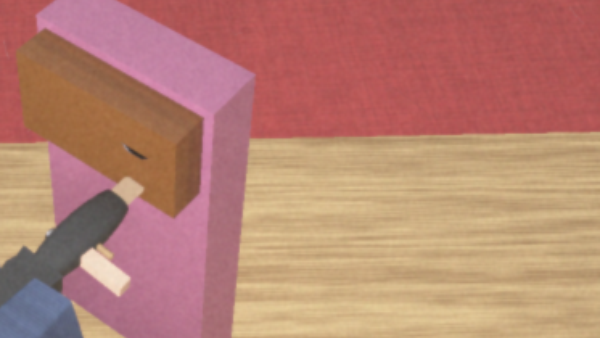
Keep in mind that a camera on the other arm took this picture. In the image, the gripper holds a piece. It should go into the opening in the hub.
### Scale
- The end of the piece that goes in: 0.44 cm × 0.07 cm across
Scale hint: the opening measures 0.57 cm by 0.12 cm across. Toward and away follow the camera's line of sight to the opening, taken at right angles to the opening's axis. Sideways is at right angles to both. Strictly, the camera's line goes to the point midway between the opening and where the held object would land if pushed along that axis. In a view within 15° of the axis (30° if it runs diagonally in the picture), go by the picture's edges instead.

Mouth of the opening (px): (135, 153)
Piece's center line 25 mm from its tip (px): (42, 270)
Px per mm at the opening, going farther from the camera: 2.8
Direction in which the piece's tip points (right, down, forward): [0.63, -0.54, 0.56]
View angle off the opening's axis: 59°
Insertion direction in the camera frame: [0.62, -0.54, 0.56]
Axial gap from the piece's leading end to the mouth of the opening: 0.6 mm
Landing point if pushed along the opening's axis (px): (138, 181)
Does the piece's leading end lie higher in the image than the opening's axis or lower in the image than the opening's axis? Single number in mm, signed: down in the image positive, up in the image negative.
4.1
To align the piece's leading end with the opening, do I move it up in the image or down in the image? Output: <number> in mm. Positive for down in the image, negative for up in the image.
-4.1
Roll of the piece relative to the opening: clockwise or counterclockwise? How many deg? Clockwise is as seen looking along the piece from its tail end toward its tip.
Can't tell exactly from this view: probably between 11° clockwise and 20° counterclockwise. I'd look again from closer, or from another side.
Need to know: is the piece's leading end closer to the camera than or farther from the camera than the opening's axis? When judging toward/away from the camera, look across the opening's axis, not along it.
Farther
